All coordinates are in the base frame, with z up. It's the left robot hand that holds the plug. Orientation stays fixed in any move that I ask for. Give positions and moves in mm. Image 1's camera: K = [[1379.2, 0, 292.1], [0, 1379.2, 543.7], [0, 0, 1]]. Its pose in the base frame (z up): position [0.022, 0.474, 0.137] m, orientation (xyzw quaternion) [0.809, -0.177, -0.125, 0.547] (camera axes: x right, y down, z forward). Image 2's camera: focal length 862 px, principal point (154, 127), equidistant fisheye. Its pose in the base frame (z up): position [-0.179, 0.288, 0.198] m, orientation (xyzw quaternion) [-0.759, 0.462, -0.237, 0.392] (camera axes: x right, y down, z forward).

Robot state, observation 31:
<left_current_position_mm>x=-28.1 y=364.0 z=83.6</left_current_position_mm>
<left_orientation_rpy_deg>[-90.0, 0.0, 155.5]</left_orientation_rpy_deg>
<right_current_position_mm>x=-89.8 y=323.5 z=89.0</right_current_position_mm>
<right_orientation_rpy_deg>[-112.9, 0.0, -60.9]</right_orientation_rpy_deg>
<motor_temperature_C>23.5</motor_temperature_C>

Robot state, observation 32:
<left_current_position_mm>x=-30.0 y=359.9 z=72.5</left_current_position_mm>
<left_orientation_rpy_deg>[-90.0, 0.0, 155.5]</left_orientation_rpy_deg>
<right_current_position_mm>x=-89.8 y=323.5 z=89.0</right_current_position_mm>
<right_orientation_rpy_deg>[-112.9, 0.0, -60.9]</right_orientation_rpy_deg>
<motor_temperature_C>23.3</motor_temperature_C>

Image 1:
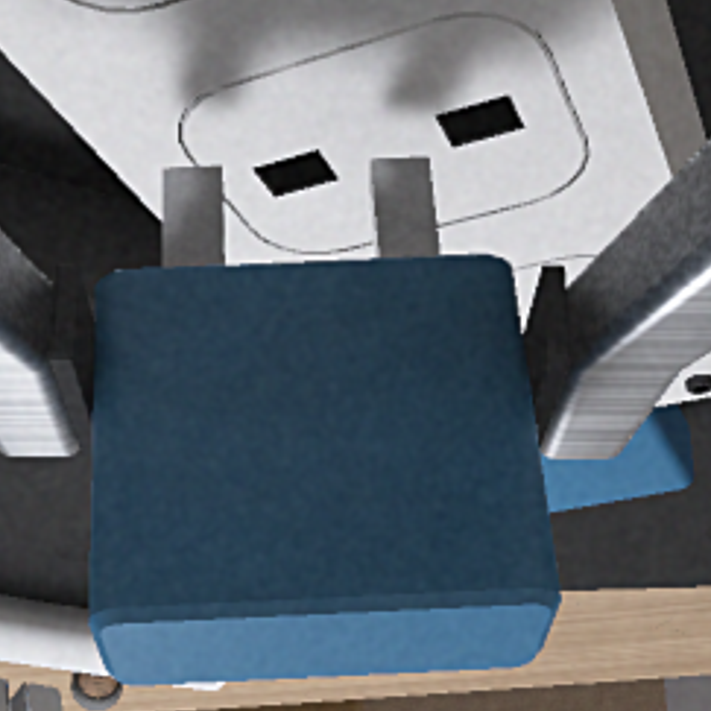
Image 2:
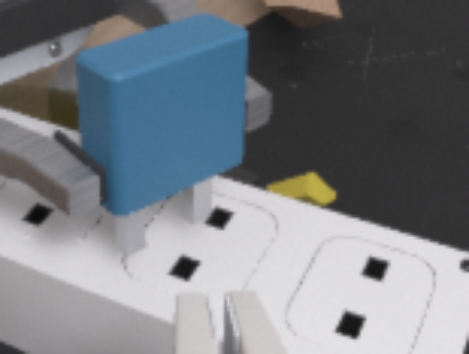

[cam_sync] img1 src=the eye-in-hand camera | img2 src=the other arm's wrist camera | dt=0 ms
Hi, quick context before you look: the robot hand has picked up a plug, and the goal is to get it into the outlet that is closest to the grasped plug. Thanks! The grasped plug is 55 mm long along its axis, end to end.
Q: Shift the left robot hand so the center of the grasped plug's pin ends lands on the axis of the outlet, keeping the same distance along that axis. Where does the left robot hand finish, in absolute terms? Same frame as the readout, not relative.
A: x=-22.6 y=352.3 z=72.5
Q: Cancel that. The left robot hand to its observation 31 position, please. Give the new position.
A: x=-28.1 y=364.0 z=83.6
